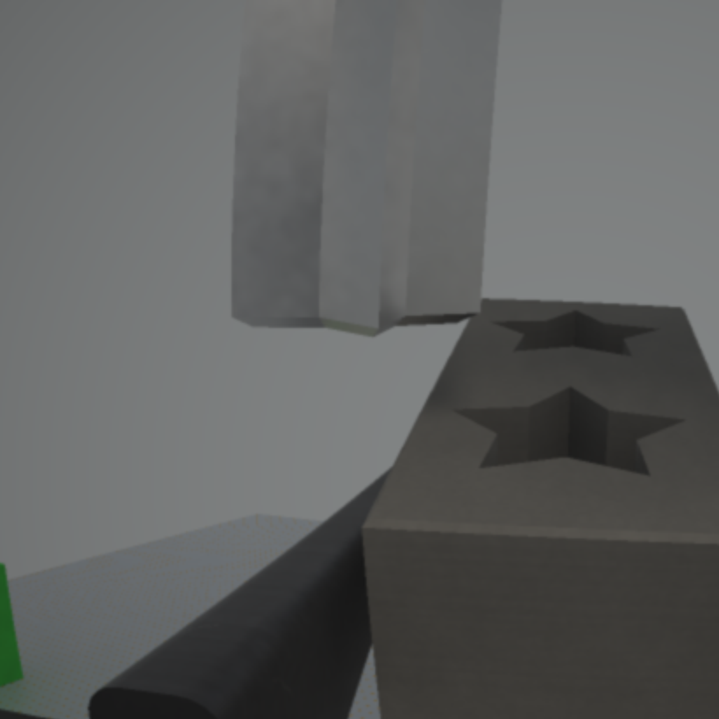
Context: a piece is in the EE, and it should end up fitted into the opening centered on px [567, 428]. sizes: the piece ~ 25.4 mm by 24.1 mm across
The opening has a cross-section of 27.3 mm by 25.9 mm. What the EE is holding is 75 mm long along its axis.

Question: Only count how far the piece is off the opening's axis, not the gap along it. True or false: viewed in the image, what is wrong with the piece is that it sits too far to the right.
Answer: False
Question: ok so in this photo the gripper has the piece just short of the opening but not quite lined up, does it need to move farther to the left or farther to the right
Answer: farther to the right
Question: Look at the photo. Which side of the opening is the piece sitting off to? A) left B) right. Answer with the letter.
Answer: A
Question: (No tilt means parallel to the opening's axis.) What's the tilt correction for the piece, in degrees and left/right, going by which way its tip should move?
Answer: 3° right
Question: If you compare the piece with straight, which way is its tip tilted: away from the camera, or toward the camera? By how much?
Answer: Toward the camera, 6 degrees
